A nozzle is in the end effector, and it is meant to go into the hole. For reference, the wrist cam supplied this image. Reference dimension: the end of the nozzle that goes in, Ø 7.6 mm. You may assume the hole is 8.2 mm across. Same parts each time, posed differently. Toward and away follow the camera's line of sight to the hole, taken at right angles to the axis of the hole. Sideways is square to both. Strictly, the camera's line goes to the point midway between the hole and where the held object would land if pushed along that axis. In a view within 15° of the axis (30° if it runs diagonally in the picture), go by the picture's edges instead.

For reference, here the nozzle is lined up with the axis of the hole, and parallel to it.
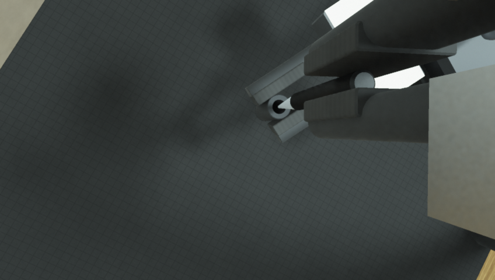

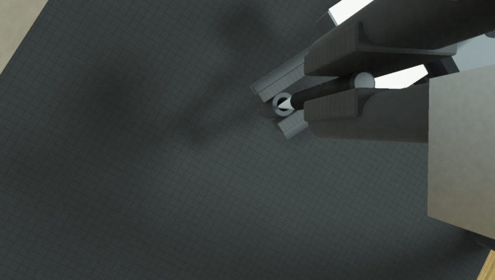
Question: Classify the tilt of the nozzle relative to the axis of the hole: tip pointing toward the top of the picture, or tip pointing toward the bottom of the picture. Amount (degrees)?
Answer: 0.0 degrees

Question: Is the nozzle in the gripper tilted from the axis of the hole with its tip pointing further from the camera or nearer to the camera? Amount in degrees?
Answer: Further, 0.1 degrees

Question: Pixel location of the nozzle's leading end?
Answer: (279, 106)

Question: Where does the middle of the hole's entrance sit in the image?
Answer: (283, 104)

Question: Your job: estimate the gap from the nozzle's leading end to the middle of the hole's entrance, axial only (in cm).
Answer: 0.17 cm

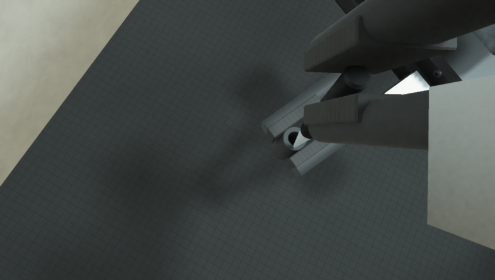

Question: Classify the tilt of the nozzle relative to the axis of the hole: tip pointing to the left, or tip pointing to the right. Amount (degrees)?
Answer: Right, 1.7 degrees

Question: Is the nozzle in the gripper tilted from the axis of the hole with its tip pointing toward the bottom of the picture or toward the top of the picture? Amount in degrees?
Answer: Down, 1.9 degrees

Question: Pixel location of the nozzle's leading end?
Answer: (294, 146)

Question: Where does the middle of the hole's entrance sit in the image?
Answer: (295, 138)

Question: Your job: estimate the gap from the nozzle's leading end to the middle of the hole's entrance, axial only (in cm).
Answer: 0.02 cm

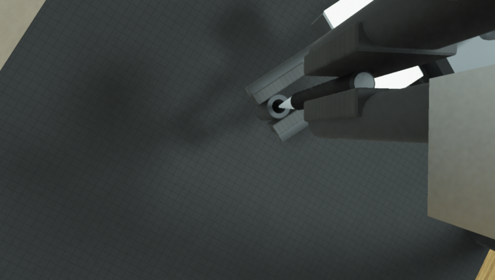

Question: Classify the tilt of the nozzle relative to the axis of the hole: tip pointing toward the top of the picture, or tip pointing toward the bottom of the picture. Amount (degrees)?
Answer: 0.0 degrees

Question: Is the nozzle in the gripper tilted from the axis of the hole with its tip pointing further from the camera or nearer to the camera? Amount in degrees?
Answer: Further, 0.3 degrees

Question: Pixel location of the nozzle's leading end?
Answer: (280, 106)

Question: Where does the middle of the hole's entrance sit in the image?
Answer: (278, 106)

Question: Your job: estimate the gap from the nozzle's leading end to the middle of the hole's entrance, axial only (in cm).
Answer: 0.16 cm

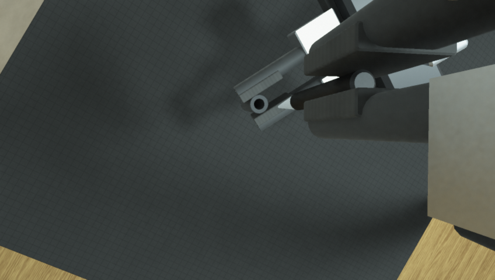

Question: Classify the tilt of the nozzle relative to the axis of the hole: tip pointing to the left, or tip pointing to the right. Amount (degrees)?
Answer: Right, 2.5 degrees

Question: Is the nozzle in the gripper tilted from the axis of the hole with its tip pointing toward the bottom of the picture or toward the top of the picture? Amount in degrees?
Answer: Down, 6.2 degrees

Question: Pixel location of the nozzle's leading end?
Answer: (279, 106)

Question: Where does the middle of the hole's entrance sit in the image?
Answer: (259, 104)

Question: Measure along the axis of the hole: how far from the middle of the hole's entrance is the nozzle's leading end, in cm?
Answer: Hard to tell at this size: about 4.60 to 7.10 cm. A closer look would settle it.

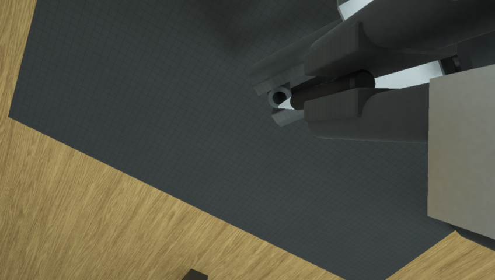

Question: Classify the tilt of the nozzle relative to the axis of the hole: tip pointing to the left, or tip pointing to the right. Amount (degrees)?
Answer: Left, 16.2 degrees

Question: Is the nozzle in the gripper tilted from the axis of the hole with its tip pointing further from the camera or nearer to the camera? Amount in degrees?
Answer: Further, 29.2 degrees

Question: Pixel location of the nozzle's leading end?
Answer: (279, 106)

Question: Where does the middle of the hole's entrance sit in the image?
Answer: (279, 98)

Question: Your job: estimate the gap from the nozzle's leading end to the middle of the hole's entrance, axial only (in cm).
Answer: 0.33 cm

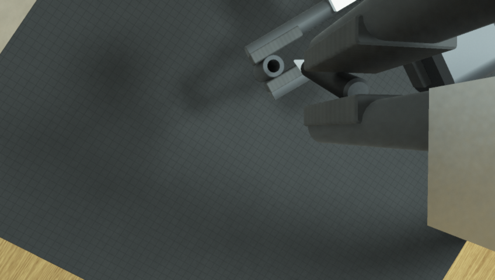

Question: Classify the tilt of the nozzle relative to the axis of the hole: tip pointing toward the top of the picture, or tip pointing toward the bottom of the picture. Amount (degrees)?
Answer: Up, 10.3 degrees

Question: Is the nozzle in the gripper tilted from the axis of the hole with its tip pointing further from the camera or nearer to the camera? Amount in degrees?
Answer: Further, 11.8 degrees

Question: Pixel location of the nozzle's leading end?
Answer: (295, 61)

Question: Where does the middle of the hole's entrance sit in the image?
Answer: (273, 65)

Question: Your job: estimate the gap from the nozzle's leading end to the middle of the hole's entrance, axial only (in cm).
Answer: 2.38 cm

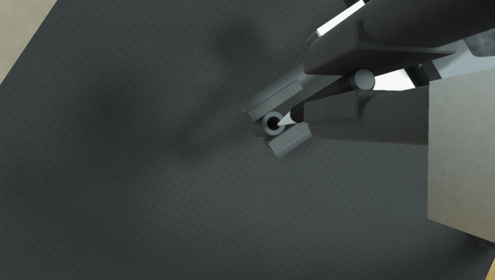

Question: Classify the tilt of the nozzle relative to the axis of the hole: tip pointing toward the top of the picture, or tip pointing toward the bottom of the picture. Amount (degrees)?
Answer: Down, 4.5 degrees

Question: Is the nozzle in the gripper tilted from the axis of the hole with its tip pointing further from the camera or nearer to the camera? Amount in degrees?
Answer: Nearer, 1.3 degrees

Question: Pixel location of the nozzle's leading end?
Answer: (278, 124)

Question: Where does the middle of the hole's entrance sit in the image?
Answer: (273, 123)

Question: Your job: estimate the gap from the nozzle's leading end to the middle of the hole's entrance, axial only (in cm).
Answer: 0.24 cm
